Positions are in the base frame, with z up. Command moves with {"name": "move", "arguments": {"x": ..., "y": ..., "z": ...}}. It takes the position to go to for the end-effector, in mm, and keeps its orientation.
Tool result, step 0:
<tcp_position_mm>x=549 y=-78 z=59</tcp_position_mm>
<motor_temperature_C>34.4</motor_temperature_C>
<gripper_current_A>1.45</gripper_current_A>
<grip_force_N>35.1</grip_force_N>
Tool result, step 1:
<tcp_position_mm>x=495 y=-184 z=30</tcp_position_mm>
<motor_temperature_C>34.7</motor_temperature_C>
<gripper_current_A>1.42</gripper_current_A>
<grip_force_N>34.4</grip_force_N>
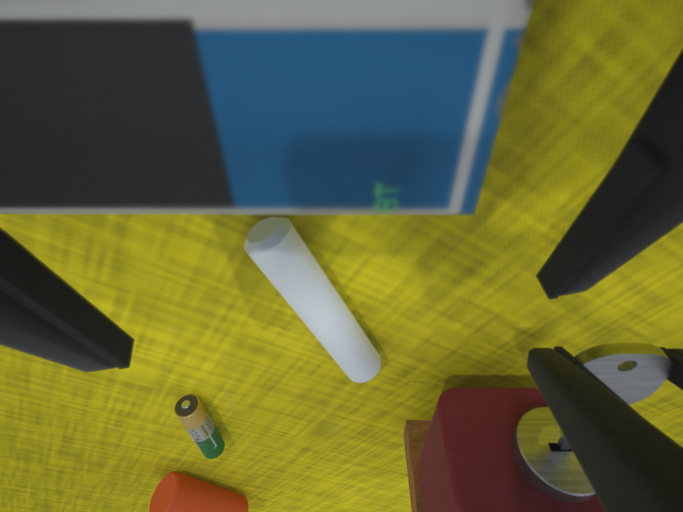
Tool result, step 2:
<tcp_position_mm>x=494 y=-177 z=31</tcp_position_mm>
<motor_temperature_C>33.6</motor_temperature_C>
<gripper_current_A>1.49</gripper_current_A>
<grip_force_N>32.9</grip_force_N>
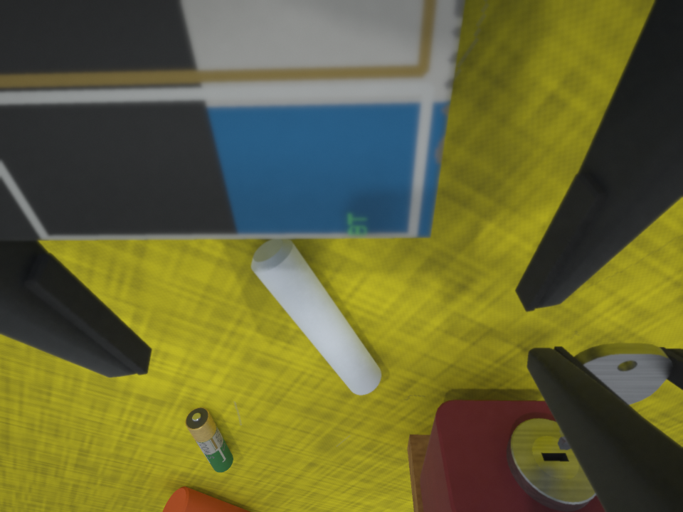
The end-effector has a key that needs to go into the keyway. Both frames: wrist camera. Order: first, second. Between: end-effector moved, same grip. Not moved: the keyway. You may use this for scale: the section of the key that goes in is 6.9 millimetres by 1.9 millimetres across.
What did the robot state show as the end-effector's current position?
x=494 y=-177 z=31
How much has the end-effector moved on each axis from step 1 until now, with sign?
x=-1 y=7 z=1
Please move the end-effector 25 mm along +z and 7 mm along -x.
{"name": "move", "arguments": {"x": 487, "y": -177, "z": 56}}
